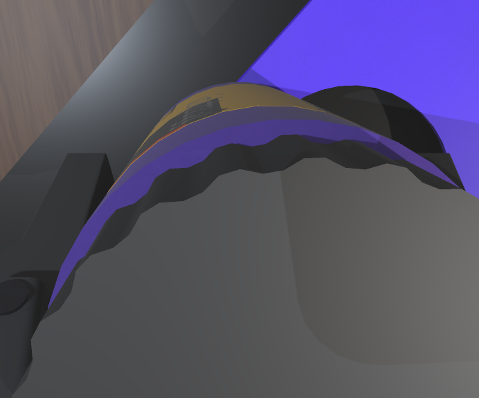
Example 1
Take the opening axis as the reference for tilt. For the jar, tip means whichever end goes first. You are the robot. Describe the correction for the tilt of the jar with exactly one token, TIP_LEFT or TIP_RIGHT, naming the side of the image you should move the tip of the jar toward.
TIP_RIGHT
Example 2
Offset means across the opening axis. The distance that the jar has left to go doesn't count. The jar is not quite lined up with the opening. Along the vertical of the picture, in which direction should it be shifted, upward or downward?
Downward
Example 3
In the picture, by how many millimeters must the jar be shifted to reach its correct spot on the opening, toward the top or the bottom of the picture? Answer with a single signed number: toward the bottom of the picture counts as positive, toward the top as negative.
+2.0 mm
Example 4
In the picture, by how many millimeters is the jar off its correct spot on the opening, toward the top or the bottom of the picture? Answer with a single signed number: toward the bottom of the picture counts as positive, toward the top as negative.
-2.0 mm
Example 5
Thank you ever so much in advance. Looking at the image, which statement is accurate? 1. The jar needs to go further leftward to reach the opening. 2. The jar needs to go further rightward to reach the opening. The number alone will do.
2
